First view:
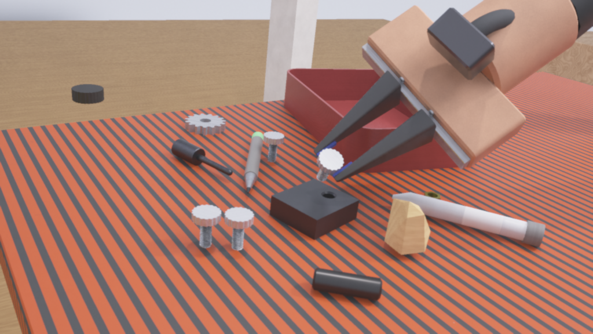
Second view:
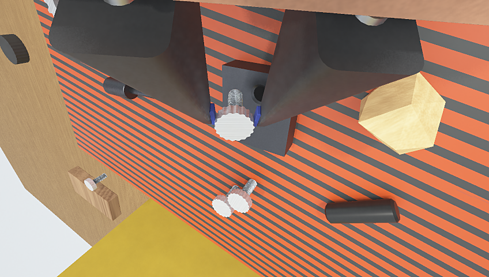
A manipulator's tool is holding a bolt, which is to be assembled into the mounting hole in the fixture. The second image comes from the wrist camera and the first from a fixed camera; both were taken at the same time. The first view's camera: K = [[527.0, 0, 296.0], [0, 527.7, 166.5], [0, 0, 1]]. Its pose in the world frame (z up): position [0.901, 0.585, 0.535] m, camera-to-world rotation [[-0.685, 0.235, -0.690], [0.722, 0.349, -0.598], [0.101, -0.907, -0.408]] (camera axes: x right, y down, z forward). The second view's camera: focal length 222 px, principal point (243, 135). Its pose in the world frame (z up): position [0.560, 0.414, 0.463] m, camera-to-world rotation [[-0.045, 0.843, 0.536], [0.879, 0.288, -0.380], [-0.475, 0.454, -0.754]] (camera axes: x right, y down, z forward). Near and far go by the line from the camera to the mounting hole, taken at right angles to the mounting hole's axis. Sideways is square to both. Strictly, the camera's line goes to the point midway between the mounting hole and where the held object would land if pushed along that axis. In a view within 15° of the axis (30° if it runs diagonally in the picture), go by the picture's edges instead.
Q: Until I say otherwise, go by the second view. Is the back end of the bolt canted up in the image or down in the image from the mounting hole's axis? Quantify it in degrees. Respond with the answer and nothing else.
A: Down, 31 deg

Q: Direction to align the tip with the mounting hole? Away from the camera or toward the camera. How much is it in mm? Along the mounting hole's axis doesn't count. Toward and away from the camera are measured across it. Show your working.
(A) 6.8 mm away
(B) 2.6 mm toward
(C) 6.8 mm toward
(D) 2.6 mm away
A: The second view: tip at (235, 94), mounting hole at (260, 94)
The first view: tip at (321, 177), mounting hole at (329, 194)
Let g be the gap along the axis, d the offset away from the second view's camera, and s the offset downward in the second view
s ≈ -7.9 mm
In the second view it looks 10.9 mm out along the axis: 0.52 g + 0.86 d + 0.05 s = 10.9
In the first view it looks 12.5 mm out along the axis: 0.89 g - 0.05 d - 0.45 s = 12.5
Solving: g = 10.4 mm, d = 6.8 mm
Answer: C

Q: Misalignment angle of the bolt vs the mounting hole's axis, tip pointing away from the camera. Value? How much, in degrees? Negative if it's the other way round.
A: 12

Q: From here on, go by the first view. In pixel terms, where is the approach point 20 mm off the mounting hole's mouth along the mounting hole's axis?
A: (332, 171)

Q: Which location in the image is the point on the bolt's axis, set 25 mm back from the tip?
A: (331, 159)

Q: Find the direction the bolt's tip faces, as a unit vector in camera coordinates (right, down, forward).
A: [-0.25, 0.54, 0.81]

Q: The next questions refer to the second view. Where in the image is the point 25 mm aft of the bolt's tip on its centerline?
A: (234, 126)

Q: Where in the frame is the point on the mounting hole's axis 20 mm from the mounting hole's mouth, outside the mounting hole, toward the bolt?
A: (243, 107)

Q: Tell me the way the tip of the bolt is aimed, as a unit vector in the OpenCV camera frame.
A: [0.00, -0.74, 0.68]

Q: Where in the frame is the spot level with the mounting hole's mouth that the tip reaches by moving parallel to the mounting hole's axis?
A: (244, 89)

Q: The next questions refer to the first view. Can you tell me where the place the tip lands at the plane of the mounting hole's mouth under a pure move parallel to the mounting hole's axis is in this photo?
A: (319, 189)

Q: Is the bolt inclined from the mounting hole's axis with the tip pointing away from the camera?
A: Yes

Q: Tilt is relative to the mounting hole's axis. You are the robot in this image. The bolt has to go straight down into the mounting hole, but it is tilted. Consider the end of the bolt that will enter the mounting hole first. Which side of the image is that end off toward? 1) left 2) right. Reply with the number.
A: 1

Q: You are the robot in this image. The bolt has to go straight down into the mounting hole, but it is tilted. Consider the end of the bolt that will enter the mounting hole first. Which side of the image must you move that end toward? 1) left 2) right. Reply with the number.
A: 2
